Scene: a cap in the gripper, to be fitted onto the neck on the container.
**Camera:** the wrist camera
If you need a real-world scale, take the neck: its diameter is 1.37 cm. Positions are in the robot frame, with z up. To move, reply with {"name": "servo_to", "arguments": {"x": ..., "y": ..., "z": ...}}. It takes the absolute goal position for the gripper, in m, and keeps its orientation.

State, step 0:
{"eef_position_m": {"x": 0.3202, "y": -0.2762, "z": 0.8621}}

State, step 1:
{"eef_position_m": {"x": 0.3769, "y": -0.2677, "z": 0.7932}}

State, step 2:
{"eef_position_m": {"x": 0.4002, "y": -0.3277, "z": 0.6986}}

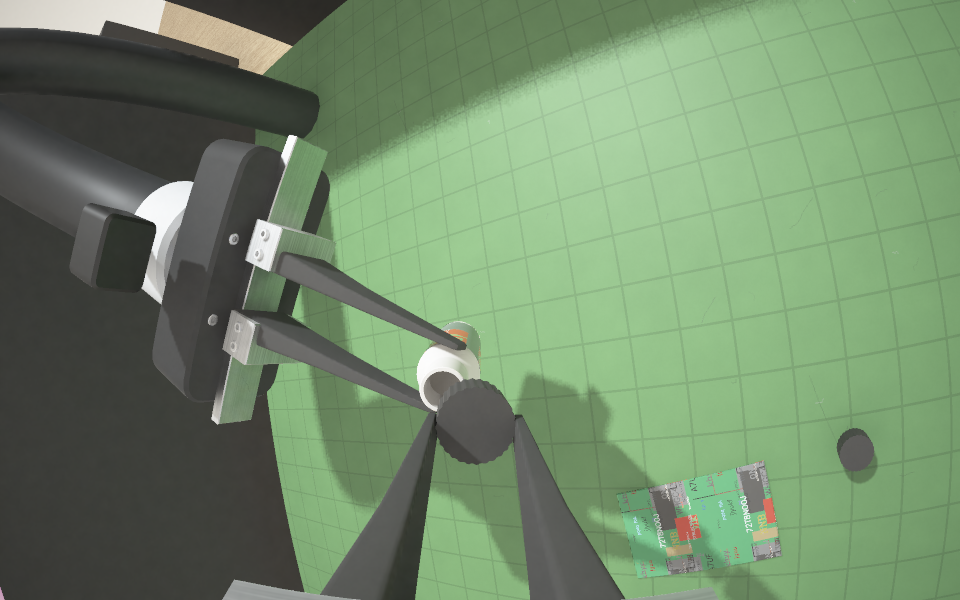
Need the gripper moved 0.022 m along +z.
{"name": "servo_to", "arguments": {"x": 0.4002, "y": -0.3277, "z": 0.7206}}
